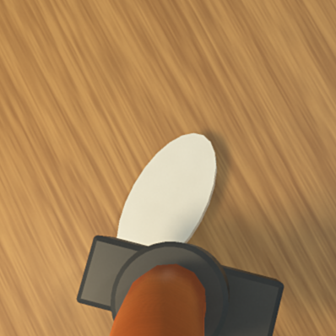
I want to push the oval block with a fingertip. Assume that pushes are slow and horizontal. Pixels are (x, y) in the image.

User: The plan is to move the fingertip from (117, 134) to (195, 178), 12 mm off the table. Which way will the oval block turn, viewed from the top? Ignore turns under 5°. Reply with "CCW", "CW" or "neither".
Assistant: CW
